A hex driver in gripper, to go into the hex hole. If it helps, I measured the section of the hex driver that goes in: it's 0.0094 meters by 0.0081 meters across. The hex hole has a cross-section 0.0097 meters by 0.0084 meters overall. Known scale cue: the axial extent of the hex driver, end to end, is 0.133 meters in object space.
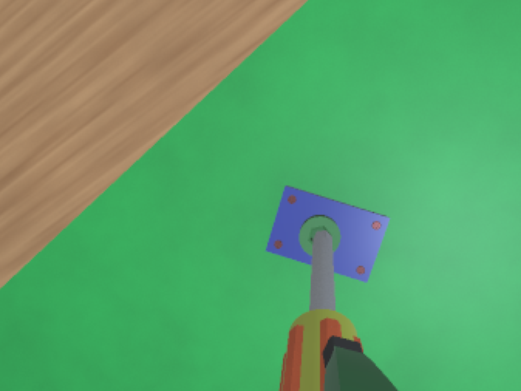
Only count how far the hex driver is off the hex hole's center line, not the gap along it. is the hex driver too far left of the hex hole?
no

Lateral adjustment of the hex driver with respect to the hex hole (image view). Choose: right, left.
Left

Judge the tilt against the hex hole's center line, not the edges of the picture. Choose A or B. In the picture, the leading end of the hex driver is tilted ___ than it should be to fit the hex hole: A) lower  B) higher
B

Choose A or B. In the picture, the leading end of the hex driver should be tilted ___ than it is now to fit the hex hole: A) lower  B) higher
A

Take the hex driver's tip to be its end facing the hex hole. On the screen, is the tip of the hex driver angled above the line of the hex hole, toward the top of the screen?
Yes
